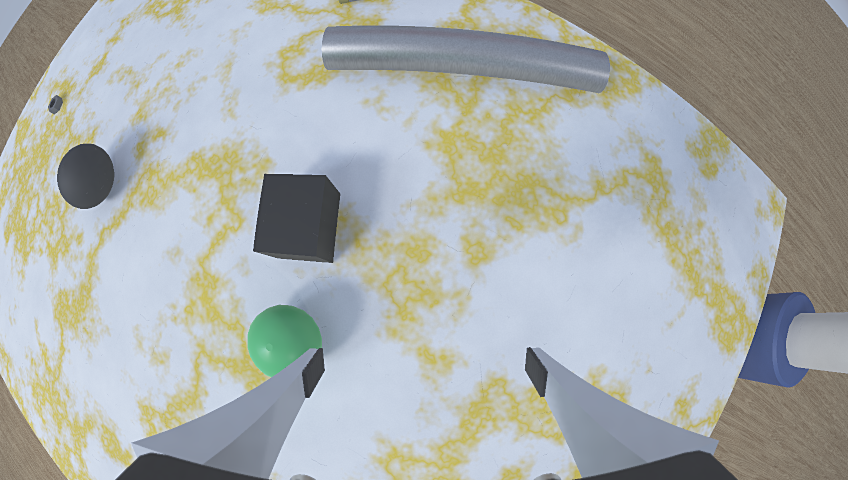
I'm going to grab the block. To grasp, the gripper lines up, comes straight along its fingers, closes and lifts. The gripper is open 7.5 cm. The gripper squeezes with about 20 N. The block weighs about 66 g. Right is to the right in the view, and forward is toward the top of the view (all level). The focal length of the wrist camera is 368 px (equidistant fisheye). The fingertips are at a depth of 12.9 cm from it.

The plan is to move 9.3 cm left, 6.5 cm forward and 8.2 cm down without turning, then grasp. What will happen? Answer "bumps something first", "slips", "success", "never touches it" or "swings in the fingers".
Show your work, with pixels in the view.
Open fingertips: [227, 228] and [334, 226]
Their height above the table: 2.0 cm
Way in: clear.
The fingers overlap it by 2.1 cm from their tips.
Width at the pads: 4.0 cm
Once gripped, the pads press on it head-on.
Weight: about 66 g
Center of mass: [299, 220]
The pads can hold that.
Answer: success

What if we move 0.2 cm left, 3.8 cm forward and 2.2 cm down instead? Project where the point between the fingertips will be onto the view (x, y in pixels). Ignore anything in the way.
[420, 264]

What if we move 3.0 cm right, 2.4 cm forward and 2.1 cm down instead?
[496, 295]

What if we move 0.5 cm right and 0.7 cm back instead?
[439, 380]

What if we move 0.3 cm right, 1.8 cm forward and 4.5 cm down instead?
[430, 308]

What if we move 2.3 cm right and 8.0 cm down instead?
[464, 337]

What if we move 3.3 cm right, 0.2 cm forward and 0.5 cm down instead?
[509, 351]

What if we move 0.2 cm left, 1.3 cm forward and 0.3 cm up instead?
[419, 326]

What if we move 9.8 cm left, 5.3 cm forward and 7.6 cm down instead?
[264, 245]
